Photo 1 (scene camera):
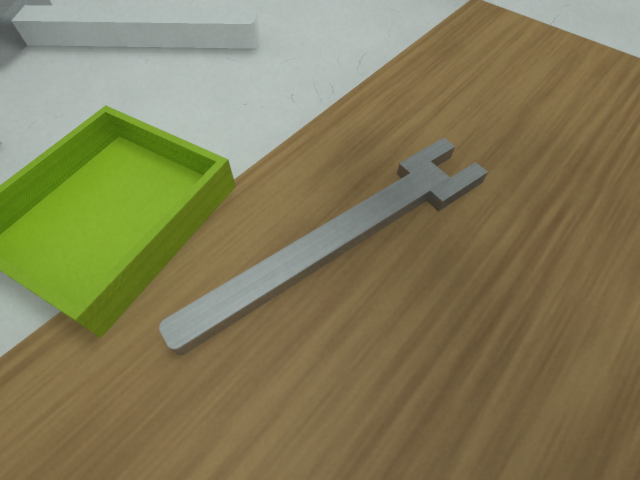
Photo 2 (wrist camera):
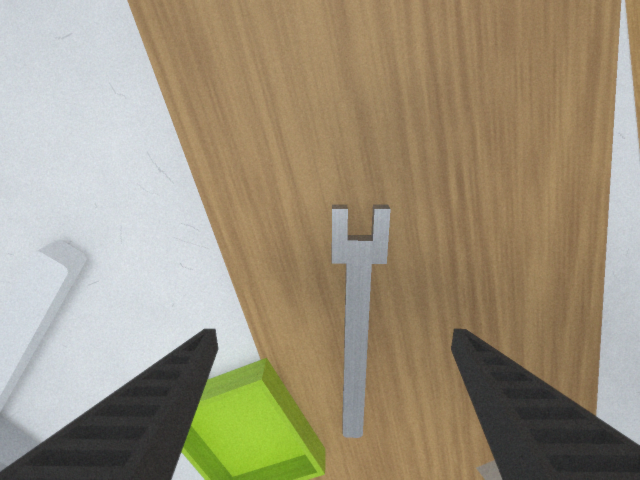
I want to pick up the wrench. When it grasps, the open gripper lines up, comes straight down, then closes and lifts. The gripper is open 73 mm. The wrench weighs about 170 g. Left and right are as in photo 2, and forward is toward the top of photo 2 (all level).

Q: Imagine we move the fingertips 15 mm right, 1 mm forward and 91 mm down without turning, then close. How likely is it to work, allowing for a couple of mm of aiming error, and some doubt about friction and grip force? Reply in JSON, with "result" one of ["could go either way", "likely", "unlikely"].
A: {"result": "could go either way"}

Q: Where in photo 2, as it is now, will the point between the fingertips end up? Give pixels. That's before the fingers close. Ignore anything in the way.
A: (359, 230)

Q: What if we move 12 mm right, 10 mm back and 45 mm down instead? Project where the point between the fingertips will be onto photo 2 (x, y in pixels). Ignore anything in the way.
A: (359, 293)

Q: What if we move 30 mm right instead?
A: (430, 340)

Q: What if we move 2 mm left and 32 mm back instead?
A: (325, 416)
